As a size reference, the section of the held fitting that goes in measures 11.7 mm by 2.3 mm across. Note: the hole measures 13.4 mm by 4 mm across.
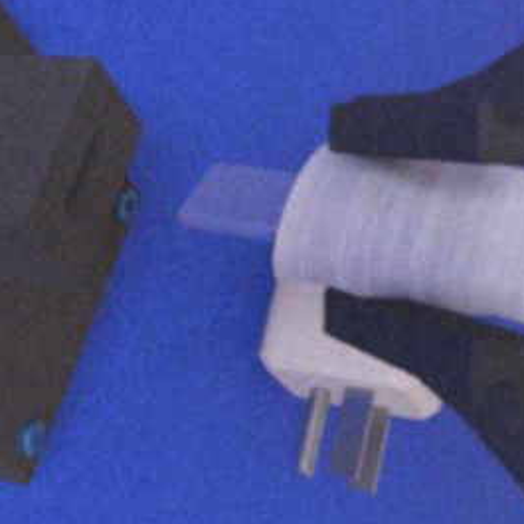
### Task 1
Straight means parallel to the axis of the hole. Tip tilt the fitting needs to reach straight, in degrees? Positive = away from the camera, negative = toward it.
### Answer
+3.4°
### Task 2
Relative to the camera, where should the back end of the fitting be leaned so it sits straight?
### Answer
Toward the camera
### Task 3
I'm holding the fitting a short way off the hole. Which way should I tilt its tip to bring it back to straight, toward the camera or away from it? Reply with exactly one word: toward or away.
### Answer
away
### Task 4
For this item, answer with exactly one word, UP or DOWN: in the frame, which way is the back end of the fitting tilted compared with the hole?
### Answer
DOWN
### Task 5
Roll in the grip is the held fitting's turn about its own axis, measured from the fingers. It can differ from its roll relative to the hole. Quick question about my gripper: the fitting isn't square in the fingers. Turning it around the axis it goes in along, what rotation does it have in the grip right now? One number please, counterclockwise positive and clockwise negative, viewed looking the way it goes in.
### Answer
30.8°
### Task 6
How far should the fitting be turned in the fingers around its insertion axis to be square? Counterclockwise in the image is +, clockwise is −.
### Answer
-30.8°
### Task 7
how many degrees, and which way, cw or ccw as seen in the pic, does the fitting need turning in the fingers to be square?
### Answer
30.8° cw
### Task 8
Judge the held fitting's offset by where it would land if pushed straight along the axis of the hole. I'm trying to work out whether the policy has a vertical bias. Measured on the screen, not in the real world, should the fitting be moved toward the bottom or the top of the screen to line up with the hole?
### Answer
Top
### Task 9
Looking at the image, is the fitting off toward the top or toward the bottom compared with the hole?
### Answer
It's off toward the bottom of the image.
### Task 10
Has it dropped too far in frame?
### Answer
Yes
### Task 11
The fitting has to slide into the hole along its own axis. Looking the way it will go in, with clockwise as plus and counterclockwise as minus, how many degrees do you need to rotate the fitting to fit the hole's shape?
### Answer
-24.6°
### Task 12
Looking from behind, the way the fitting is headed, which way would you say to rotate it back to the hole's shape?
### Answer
Counterclockwise.
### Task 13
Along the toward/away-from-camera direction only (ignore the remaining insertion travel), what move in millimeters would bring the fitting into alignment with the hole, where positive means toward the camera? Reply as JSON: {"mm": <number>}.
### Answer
{"mm": 2.2}
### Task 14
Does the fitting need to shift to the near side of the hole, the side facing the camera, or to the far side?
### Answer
near
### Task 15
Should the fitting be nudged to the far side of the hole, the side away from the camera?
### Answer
No
